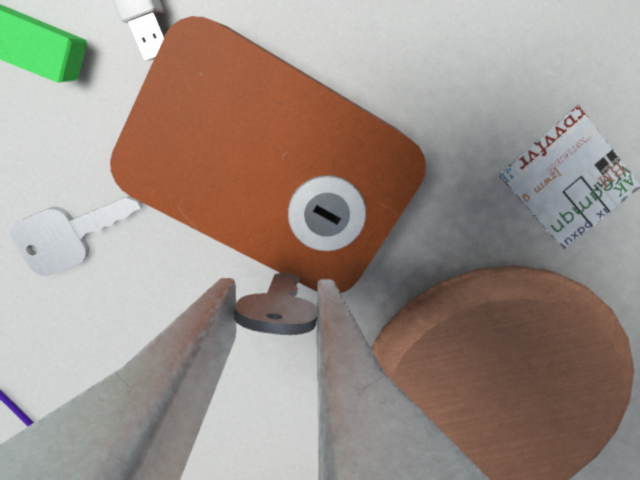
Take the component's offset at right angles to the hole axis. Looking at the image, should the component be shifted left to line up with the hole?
No
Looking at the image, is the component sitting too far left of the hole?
Yes
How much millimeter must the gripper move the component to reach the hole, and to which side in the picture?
13 mm to the right
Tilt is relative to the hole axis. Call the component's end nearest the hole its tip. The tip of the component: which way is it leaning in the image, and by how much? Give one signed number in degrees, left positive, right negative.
-3.3°
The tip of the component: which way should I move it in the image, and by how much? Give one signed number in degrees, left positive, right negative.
3.3°
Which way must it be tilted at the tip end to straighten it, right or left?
left
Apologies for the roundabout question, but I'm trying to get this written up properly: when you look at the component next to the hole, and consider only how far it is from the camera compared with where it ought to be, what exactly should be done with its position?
Move it closer to the camera
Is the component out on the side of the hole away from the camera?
Yes
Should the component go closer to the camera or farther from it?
Closer
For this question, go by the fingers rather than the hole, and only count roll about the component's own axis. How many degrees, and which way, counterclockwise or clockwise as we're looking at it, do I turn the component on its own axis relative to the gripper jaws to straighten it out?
5.7 degrees counterclockwise
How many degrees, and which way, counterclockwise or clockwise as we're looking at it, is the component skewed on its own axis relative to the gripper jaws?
5.7 degrees clockwise
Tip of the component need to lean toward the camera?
Yes
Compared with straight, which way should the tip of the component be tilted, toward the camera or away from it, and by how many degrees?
Toward the camera, 7.3°
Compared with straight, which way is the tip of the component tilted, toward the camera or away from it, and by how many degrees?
Away from the camera, 7.3°
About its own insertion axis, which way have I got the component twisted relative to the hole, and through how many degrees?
Counterclockwise, through 23.3 degrees.
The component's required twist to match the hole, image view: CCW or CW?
CW
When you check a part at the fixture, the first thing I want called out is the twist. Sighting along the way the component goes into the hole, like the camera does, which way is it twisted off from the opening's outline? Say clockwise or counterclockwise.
counterclockwise
